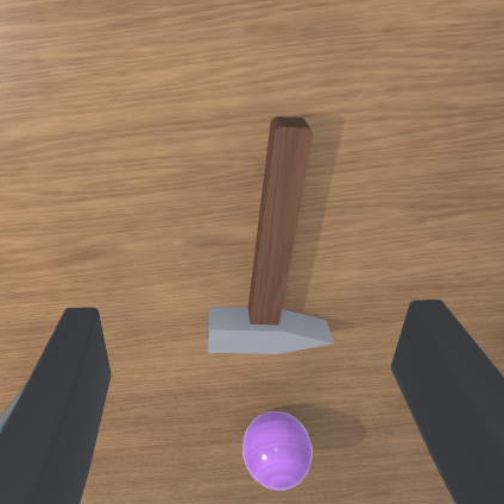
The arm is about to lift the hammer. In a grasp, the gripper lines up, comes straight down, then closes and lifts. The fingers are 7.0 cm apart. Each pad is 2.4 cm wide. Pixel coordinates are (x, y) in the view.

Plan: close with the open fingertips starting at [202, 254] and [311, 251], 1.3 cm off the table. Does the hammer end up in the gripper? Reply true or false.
true
